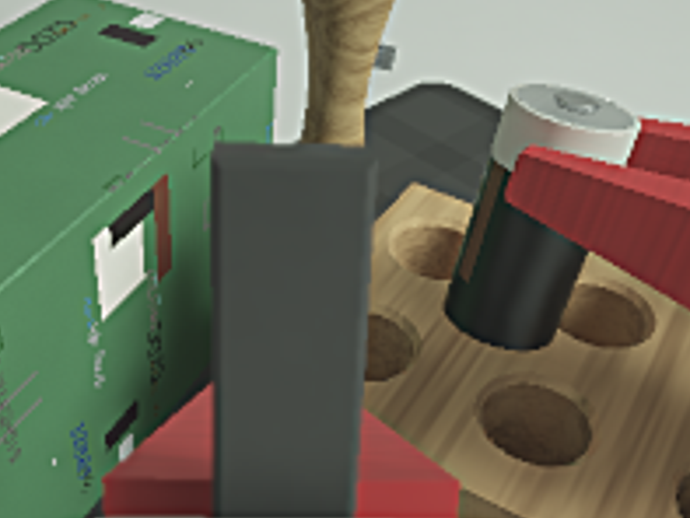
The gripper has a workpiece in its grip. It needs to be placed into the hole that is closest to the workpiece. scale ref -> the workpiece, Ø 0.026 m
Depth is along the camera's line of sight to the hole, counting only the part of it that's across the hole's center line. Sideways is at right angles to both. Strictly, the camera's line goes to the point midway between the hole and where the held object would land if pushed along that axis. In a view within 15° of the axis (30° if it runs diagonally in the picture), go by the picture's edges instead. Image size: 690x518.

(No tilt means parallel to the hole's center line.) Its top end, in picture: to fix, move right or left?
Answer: left
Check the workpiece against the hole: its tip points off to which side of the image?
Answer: Left
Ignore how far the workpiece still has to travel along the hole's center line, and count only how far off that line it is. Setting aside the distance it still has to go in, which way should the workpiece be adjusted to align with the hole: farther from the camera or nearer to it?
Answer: Nearer
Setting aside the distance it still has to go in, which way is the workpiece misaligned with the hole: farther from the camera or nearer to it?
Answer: Farther
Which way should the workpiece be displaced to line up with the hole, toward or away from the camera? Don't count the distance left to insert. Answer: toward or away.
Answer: toward
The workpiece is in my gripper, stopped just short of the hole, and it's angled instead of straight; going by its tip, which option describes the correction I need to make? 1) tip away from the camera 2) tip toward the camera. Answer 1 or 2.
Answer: 1
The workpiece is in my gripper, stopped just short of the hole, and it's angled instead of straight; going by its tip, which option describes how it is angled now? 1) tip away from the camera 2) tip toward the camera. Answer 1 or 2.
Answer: 2
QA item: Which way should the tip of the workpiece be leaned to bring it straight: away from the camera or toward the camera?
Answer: The tip should be leaned 12° away from the camera.
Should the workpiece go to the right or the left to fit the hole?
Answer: It should go to the right.
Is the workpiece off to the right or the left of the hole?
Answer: It's off to the left.
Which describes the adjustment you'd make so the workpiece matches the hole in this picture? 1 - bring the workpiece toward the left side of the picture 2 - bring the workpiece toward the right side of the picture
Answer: 2
